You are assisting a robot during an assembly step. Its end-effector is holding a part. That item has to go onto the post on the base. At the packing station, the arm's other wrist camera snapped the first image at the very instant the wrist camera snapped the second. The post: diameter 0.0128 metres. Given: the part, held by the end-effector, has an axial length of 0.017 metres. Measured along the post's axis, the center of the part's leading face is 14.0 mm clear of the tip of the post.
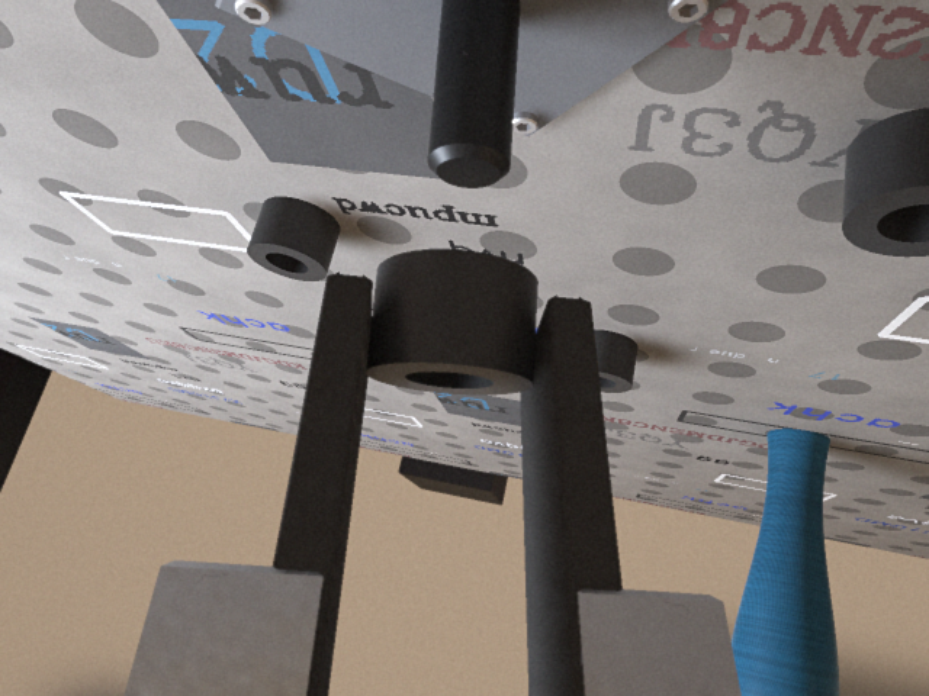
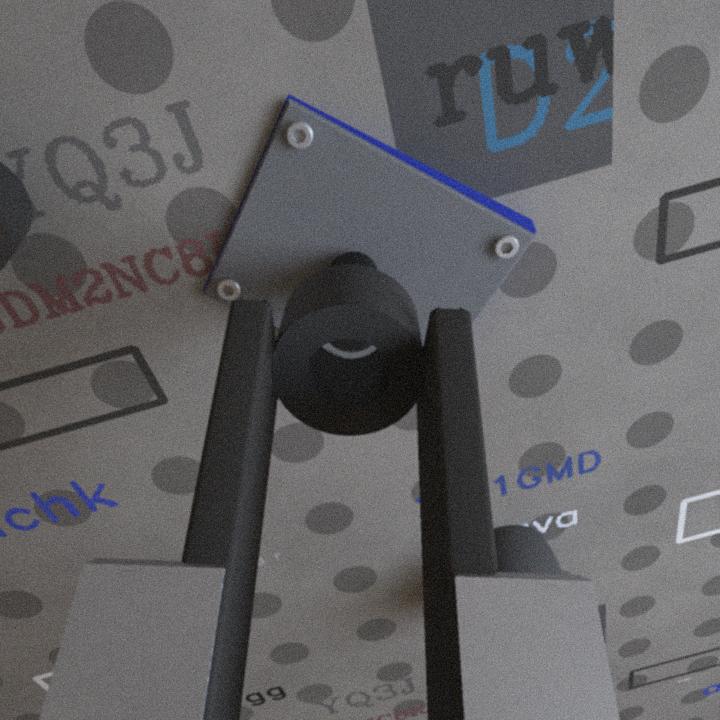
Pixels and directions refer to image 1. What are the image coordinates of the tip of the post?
(468, 173)

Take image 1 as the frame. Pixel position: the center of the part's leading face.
(457, 277)

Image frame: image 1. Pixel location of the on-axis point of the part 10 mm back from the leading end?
(452, 338)

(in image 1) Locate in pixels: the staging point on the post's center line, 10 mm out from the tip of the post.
(463, 234)

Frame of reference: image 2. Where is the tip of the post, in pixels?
(351, 330)

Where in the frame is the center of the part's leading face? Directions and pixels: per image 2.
(350, 327)

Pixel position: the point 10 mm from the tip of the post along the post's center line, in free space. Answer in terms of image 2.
(350, 354)

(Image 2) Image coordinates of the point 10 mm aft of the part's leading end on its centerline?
(349, 354)

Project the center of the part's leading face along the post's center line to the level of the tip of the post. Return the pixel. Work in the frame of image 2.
(351, 295)

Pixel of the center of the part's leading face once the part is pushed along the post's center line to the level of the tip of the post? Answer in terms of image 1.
(463, 197)

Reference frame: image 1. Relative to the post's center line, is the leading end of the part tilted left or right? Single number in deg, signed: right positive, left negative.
0

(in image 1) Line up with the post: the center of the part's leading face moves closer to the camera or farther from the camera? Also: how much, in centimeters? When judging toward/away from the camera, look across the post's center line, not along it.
0.83 cm closer
